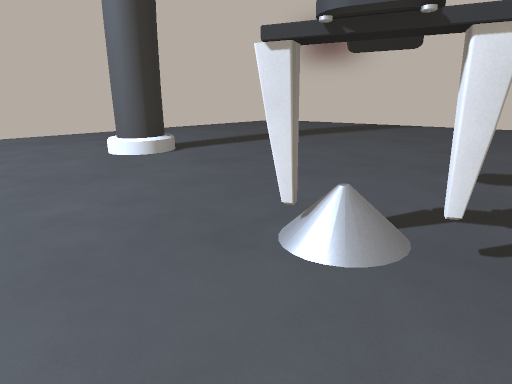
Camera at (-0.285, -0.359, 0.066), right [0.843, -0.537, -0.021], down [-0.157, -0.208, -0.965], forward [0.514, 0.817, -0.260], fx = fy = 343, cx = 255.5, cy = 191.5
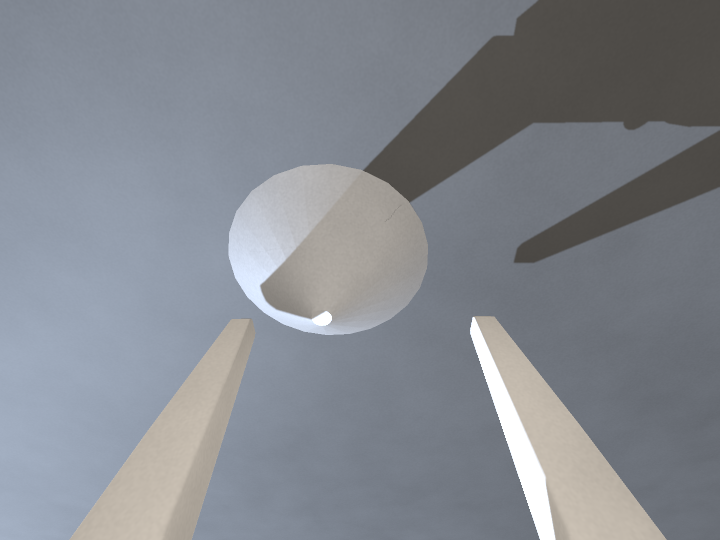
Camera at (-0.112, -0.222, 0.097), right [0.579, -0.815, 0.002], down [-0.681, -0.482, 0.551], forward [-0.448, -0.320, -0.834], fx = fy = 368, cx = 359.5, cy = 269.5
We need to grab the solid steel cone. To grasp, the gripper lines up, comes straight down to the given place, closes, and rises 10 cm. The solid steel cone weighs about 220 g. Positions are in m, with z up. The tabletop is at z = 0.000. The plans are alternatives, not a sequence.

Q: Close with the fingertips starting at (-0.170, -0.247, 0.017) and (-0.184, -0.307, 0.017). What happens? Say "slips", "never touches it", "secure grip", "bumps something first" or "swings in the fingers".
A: bumps something first

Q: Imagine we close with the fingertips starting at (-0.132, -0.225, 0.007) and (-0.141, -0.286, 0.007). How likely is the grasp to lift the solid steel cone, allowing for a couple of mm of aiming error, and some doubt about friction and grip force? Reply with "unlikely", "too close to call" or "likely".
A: unlikely
